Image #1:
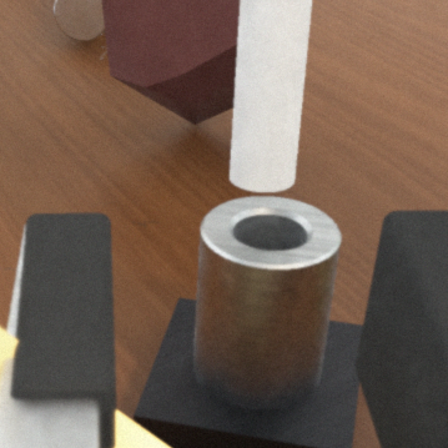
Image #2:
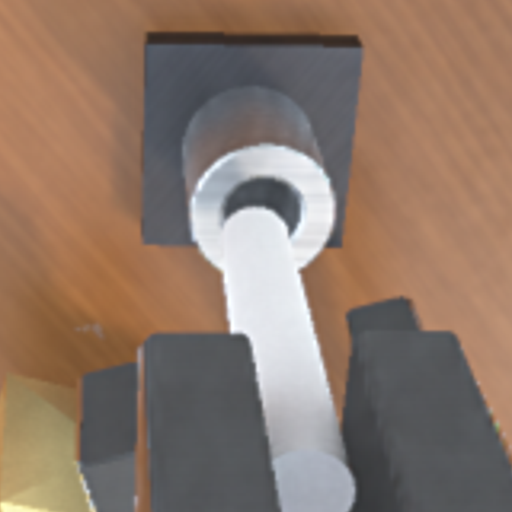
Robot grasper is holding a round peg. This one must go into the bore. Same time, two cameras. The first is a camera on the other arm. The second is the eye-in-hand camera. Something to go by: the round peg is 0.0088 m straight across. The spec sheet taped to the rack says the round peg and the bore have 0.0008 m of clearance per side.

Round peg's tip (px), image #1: (261, 178)
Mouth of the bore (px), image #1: (270, 228)
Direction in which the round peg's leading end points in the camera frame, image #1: [-0.01, 0.85, 0.52]
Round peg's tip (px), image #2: (253, 240)
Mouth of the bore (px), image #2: (262, 216)
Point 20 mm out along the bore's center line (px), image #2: (277, 282)
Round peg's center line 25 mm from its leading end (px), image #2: (269, 318)
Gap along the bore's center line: 7.6 mm
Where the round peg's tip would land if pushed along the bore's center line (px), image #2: (249, 216)
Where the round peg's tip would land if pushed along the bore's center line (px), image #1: (257, 227)

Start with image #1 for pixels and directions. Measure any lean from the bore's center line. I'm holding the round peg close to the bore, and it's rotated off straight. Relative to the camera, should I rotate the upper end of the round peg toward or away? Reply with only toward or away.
toward

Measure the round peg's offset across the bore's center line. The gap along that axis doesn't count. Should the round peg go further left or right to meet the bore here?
right

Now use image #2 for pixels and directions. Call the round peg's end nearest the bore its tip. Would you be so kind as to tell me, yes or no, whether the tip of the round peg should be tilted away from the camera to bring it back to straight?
No

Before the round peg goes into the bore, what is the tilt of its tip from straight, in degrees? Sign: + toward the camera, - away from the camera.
-4°
